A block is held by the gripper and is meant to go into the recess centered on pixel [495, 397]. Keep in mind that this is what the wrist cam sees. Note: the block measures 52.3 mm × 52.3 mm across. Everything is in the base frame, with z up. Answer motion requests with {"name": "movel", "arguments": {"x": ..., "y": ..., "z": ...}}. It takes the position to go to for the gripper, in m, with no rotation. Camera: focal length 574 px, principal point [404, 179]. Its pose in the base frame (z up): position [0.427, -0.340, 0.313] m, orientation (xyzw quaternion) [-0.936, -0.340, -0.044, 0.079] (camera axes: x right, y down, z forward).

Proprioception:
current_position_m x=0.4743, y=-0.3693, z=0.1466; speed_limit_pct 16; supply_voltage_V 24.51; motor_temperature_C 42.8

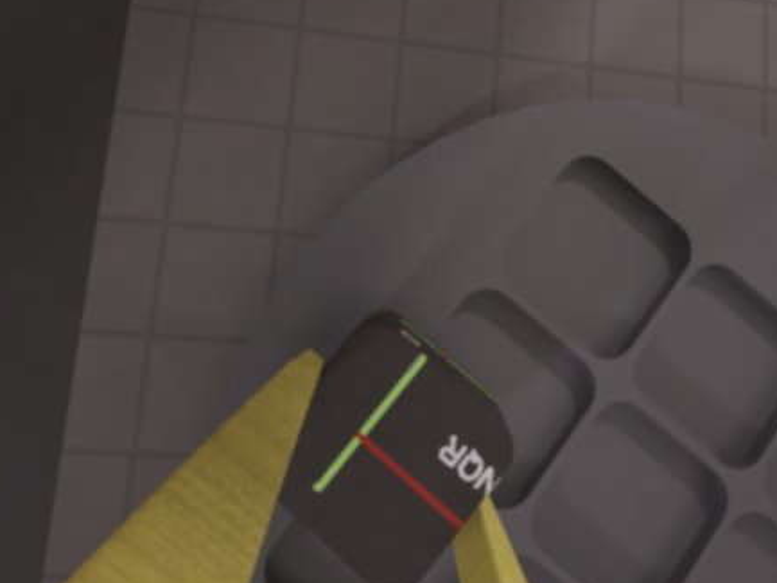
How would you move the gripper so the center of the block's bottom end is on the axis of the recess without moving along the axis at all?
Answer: {"name": "movel", "arguments": {"x": 0.5018, "y": -0.3443, "z": 0.1466}}
